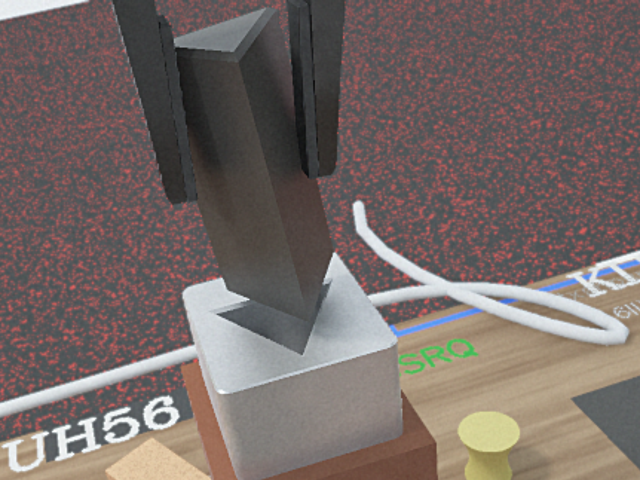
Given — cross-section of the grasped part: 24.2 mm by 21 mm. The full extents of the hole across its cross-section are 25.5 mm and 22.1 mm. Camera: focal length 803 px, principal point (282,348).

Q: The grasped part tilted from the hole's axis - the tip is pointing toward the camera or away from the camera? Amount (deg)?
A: Away, 1°

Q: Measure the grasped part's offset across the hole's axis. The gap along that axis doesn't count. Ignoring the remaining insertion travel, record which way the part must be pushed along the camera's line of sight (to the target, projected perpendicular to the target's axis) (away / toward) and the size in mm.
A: Toward, 2.4 mm

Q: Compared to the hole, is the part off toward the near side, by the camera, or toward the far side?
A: Toward the far side, 2.4 mm.

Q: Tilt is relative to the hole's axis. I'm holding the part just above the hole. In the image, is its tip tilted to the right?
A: Yes

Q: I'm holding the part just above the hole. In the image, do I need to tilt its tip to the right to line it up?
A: No
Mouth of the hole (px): (281,313)
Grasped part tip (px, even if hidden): (290,291)
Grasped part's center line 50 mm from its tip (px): (222,50)
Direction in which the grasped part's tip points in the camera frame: [0.24, 0.76, 0.60]
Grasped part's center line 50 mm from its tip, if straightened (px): (251,42)
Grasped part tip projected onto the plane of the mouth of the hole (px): (293,304)
